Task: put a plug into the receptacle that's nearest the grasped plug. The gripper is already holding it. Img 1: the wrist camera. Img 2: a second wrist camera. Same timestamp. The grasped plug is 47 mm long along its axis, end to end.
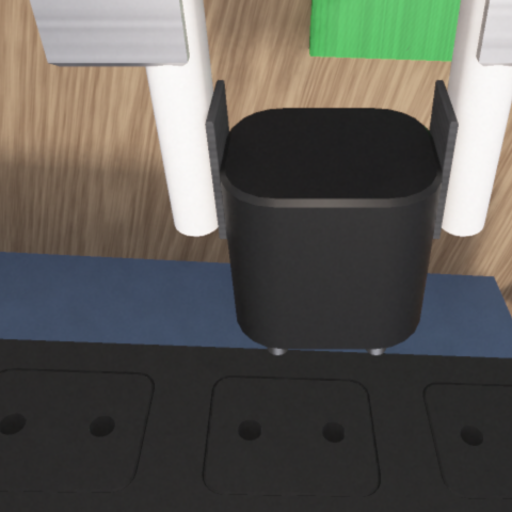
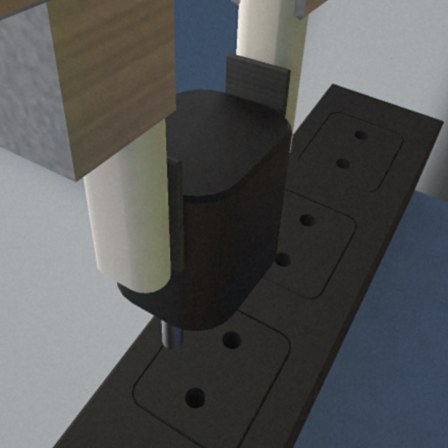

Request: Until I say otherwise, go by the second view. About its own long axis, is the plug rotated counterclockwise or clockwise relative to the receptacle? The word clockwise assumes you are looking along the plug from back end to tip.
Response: clockwise

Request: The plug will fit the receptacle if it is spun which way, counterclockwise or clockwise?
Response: counterclockwise

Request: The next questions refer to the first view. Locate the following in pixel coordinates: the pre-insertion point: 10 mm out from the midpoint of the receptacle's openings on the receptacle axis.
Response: x=295, y=402

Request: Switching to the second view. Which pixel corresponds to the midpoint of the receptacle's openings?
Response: x=214, y=367

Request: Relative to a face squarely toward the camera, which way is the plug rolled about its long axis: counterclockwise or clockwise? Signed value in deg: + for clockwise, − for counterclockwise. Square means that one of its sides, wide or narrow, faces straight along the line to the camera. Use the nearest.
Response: 33

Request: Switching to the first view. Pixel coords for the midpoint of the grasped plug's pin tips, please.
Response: x=326, y=347

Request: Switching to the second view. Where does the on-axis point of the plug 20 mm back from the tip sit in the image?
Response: x=198, y=247

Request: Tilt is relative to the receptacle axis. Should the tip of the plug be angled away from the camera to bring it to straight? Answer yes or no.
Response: yes

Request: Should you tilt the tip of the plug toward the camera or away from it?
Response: away

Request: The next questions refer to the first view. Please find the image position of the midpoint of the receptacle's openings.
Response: x=292, y=431

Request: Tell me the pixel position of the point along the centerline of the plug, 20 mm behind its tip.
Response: x=328, y=275

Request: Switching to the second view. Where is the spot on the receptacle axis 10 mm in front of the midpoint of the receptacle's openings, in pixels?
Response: x=215, y=349

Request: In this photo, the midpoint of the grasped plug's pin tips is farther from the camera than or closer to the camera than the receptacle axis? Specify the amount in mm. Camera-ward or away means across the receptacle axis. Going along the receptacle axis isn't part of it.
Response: 2.3 mm closer

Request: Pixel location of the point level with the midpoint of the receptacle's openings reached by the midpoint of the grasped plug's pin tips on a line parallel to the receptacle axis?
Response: x=195, y=374

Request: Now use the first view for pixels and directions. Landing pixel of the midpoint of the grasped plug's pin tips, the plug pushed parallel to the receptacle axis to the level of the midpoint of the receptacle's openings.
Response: x=311, y=443

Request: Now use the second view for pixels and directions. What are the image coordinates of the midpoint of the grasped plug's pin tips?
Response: x=198, y=312

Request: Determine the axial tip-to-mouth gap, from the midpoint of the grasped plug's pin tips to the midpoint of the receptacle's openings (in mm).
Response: 30.6

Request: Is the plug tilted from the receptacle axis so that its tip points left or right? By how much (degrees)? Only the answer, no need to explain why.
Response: 1 deg right

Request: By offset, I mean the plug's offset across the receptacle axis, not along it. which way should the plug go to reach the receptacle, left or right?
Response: right
